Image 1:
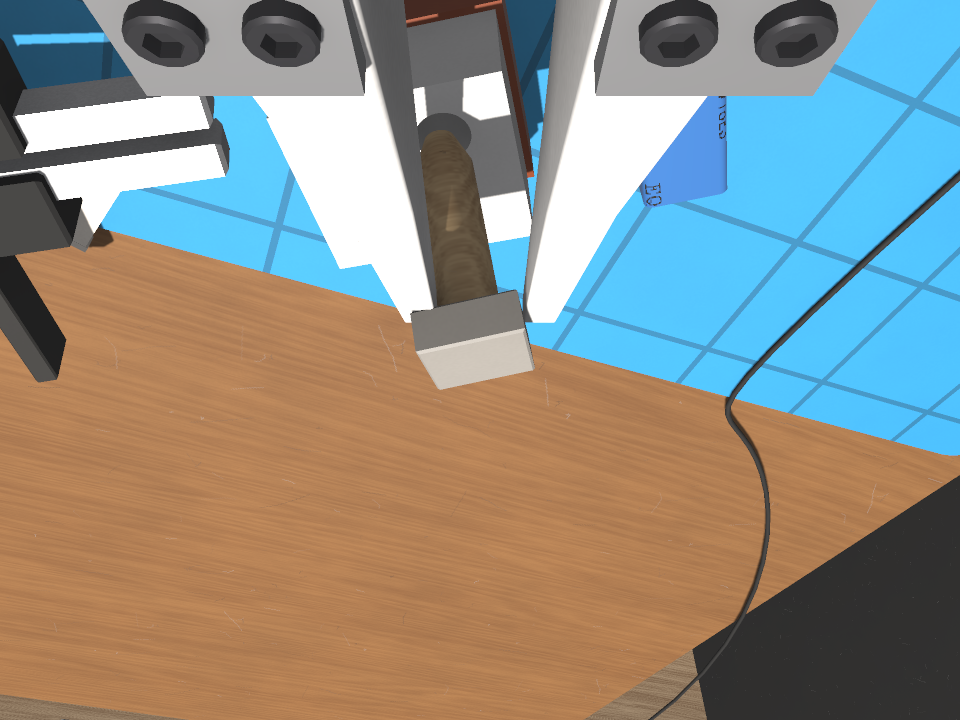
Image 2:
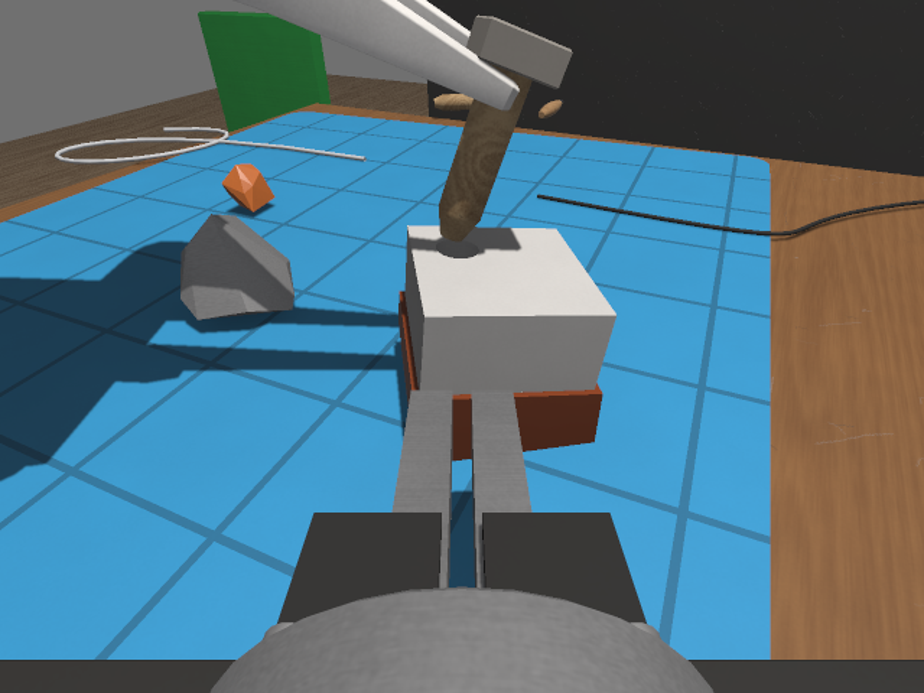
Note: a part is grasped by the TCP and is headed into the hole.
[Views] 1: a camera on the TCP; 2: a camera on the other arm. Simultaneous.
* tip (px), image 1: (439, 139)
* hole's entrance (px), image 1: (443, 136)
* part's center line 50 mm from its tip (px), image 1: (476, 347)
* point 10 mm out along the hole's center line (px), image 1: (443, 166)
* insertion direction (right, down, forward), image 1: [-0.04, -0.80, 0.60]
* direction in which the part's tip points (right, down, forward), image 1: [-0.16, -0.91, 0.39]
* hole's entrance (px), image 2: (457, 248)
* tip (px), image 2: (451, 236)
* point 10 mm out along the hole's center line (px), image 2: (460, 215)
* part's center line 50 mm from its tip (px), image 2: (517, 46)
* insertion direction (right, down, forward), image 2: [-0.09, 0.81, 0.58]
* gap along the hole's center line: 0.4 cm
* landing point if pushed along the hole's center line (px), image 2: (450, 249)
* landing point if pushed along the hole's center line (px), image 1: (439, 129)

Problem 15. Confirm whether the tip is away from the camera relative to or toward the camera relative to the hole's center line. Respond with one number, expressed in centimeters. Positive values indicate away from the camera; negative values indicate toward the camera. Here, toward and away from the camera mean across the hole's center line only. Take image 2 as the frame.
-0.1

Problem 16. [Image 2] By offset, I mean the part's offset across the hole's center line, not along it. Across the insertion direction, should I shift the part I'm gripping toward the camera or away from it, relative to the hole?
I should shift it away from the camera.

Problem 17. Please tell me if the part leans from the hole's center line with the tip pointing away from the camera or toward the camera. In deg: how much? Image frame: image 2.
toward, 6.9°

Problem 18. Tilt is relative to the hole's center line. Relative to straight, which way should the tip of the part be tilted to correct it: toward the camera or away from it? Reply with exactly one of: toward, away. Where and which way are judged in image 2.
away

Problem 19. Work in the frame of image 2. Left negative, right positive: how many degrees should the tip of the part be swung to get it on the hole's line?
13.9°
